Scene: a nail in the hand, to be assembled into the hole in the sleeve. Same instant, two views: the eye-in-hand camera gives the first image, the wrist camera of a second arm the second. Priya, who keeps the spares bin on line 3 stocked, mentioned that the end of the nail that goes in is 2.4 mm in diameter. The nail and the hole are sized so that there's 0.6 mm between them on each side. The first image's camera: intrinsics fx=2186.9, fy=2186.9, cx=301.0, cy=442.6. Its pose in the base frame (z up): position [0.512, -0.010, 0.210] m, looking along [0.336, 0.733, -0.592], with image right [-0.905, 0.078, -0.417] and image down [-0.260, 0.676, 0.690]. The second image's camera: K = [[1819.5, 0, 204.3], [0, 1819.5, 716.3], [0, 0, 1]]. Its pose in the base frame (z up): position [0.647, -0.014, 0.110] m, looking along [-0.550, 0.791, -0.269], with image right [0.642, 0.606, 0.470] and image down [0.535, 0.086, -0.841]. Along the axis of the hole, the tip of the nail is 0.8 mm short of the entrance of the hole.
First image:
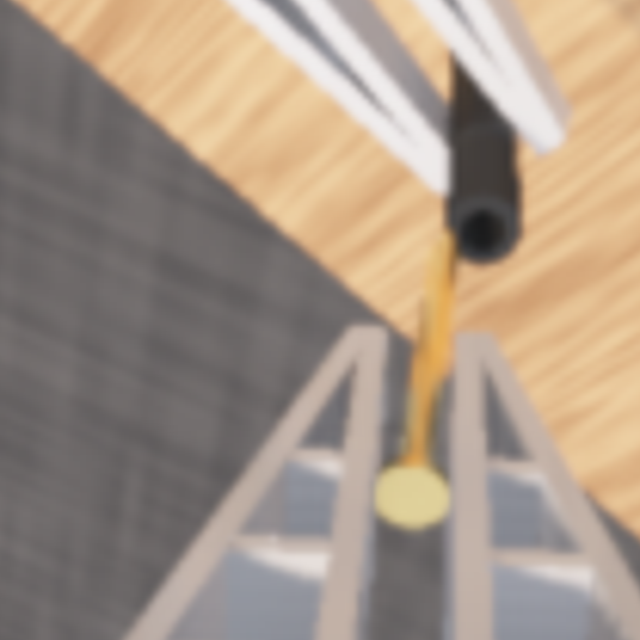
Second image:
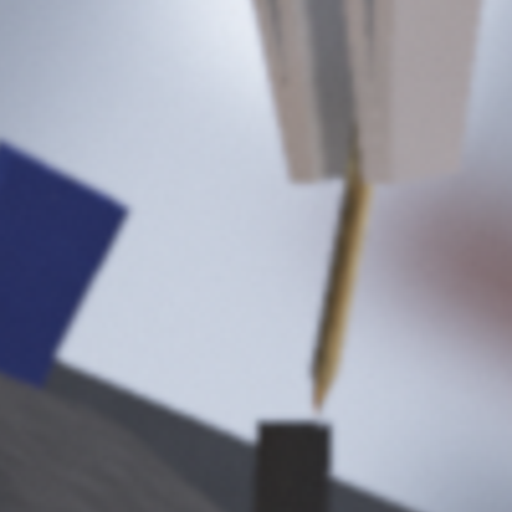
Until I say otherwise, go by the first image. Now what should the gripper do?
Swing the nail's tail end 4° right and 8° closer to the camera, pivoting on its leading end. Move the nail 2.6 mm right and 0.6 mm farther from the camera. Then slide it straight in.
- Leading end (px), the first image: (449, 228)
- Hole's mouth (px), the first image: (483, 231)
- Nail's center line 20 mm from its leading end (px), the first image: (425, 391)
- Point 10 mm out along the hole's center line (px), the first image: (482, 293)
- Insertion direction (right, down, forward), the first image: [0.07, -0.53, 0.84]
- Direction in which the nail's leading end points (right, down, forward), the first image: [0.13, -0.64, 0.76]
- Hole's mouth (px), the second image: (295, 423)
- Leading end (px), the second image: (316, 415)
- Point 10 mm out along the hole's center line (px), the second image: (301, 294)
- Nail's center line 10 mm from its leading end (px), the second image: (340, 286)
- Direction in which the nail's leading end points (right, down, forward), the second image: [-0.17, 0.97, 0.19]
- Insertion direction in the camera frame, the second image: [-0.04, 0.97, 0.25]
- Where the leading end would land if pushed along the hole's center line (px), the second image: (316, 426)
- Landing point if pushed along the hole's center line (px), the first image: (449, 223)

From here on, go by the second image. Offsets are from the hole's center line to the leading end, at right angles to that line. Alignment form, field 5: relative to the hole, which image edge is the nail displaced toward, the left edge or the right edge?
Right edge

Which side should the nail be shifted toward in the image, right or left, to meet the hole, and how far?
Left, 1.6 mm

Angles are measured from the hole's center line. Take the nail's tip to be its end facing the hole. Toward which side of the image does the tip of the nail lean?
Left

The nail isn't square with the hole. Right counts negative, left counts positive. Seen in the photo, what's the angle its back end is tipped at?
-8°
